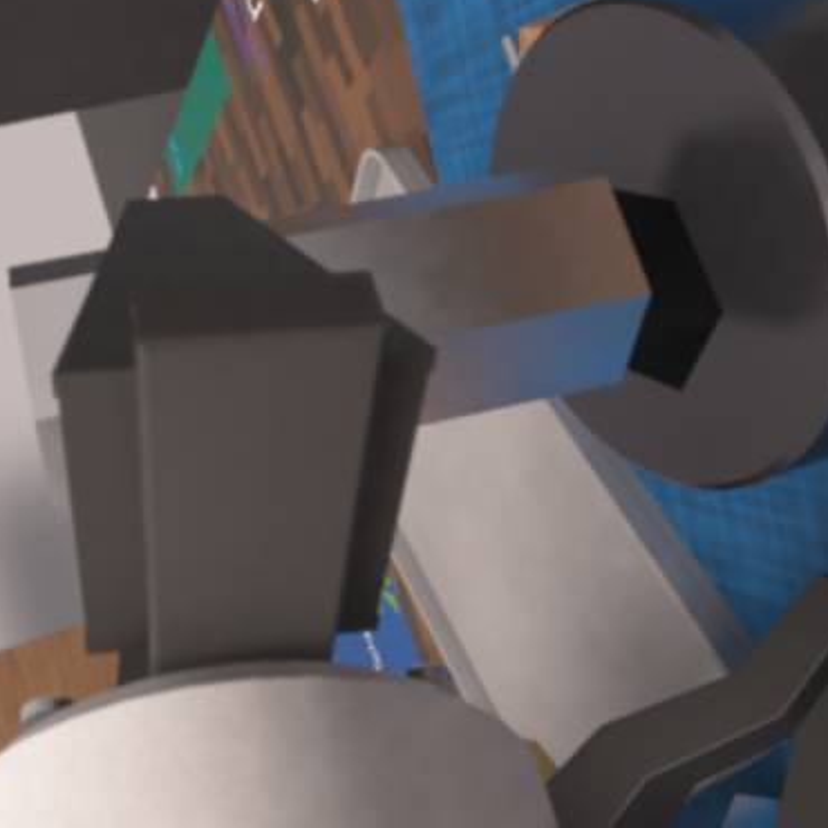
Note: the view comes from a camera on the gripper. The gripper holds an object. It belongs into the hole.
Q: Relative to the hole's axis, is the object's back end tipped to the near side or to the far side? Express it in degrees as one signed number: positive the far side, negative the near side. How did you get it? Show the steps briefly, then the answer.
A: Tip at [580, 271]
50 mm back along its center line: [253, 337]
If it were straight, that would be at [267, 357]
The difference has a component of 10.7 px to the far side
At about 2.18 px/mm, that's 10.7 / 2.18 = 4.9 mm
Its back end leans asin(4.9 / 50) = 6° that way, so its tip points to the near side
Final answer: 6
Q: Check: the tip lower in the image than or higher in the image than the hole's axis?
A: higher
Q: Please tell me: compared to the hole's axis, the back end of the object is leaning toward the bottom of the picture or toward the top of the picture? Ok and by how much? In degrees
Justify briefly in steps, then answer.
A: Tip at [580, 271]
50 mm back along its center line: [253, 337]
If it were straight, that would be at [267, 357]
The difference has a component of 23.6 px toward the top of the picture
At about 7.25 px/mm, that's 23.6 / 7.25 = 3.3 mm
Its back end leans asin(3.3 / 50) = 4° that way, so its tip points toward the bottom of the picture
Final answer: up, 4°
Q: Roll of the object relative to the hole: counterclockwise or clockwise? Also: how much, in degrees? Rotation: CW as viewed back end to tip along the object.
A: counterclockwise, 3°
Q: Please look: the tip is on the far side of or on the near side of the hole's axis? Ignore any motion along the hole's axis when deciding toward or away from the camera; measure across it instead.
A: near side
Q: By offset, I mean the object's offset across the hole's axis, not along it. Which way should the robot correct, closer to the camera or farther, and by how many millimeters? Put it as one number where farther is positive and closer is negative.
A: +7.7 mm
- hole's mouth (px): [636, 286]
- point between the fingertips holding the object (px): [177, 315]
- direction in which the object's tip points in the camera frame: [0.97, -0.19, 0.14]
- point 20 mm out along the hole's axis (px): [526, 316]
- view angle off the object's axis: 61°
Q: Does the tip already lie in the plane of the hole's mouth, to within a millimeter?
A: no
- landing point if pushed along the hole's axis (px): [659, 249]
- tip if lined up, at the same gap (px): [560, 307]
